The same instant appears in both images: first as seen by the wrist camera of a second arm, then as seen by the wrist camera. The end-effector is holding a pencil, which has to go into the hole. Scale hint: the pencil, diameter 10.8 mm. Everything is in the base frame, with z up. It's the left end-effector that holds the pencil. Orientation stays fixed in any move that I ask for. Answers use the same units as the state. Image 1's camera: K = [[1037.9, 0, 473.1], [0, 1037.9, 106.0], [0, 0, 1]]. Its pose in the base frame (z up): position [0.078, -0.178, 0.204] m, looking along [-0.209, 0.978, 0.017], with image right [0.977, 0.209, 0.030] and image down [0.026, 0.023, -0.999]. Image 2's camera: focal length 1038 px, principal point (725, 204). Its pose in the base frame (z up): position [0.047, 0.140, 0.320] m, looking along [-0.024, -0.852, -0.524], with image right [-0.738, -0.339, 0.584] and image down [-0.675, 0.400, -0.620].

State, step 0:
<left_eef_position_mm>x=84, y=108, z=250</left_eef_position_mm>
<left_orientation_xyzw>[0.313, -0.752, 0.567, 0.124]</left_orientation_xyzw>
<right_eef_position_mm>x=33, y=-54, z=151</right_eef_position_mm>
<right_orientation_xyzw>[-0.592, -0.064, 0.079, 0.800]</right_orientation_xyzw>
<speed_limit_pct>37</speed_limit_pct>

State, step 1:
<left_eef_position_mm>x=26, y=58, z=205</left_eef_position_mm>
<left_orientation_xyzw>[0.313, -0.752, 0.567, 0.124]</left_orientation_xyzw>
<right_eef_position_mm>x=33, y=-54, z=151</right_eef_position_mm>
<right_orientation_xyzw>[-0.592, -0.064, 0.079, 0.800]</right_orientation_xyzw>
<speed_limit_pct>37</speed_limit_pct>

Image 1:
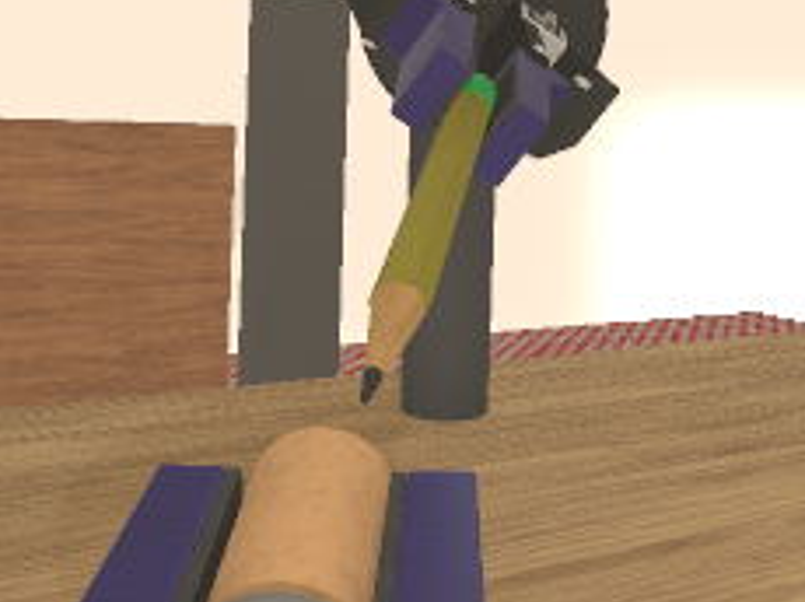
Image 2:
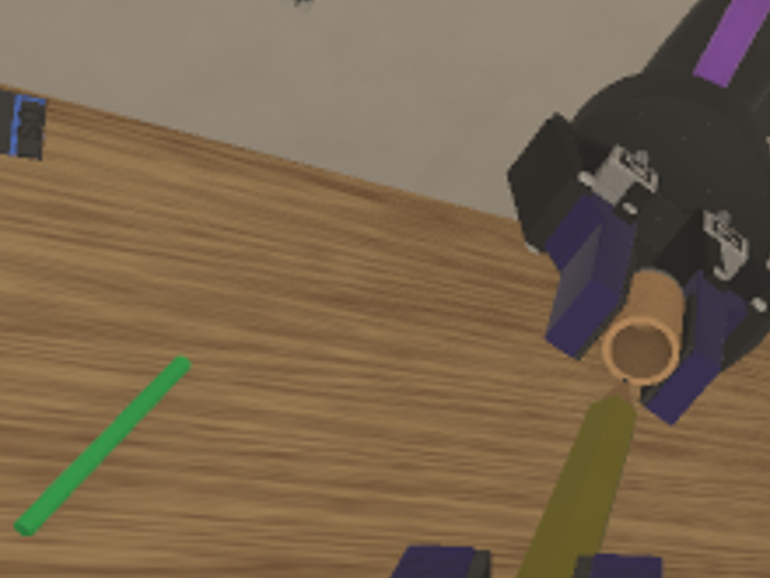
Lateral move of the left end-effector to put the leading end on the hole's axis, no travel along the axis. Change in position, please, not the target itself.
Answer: x=-3, y=0, z=-1

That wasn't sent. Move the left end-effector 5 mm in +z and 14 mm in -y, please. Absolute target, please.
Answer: x=26, y=44, z=210
